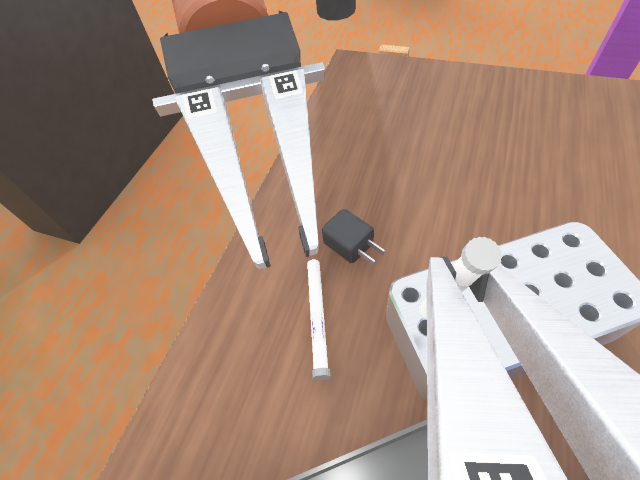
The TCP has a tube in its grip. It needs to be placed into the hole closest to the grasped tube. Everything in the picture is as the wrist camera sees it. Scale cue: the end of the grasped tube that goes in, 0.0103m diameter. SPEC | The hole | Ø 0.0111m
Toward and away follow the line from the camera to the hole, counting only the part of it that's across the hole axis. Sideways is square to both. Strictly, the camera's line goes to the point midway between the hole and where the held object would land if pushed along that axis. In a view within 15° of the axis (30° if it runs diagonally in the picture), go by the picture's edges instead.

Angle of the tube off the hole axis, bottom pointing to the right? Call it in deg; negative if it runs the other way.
-7
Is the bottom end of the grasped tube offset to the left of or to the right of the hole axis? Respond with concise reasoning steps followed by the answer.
Bottom at (427, 309), hole at (427, 326)
Gap along the axis ≈ 26.4 mm
Pushed straight in, it lands at (421, 326)
Its miss has a component of 5.5 px to the left
Scale that way ≈ 1.65 px/mm
Offset = 5.5 / 1.65 = 3.3 mm
Answer: Left
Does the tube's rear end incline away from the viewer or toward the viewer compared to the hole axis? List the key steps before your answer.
If it were straight, the tube would be seen about 26° from end-on
It's seen about 17° from end-on
Its rear end leans 26 - 17 = 9° toward the viewer, so its bottom points away from the viewer
Answer: Toward
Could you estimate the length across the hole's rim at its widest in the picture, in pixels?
18 px
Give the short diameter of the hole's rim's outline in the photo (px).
16 px
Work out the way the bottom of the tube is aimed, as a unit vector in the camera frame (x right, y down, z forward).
[0.05, 0.38, 0.92]
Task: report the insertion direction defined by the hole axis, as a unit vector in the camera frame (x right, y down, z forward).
[0.08, 0.56, 0.82]
